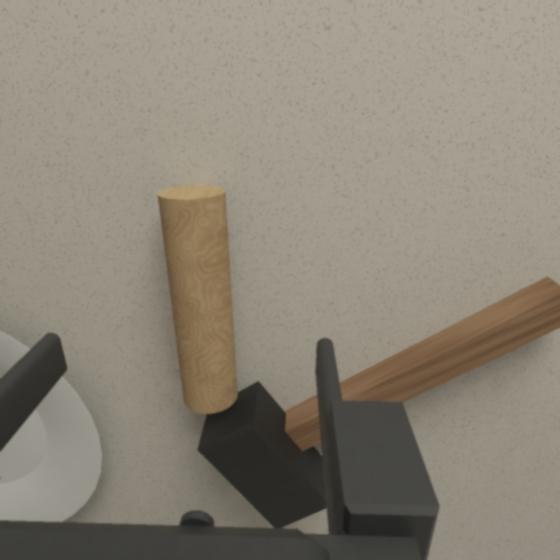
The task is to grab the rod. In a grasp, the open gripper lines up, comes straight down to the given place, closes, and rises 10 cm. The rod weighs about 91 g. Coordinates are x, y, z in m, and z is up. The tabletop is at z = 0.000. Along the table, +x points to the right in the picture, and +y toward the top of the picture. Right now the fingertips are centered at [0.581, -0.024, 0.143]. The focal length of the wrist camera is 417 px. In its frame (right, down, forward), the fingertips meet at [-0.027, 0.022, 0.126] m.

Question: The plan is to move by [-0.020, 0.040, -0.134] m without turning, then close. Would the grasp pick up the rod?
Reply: No.

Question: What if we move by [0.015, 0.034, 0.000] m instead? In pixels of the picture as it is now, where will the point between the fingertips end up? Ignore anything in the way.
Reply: [234, 248]

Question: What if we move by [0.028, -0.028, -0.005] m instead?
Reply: [283, 416]

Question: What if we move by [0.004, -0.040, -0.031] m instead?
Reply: [225, 394]

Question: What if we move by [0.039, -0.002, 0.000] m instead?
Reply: [318, 361]
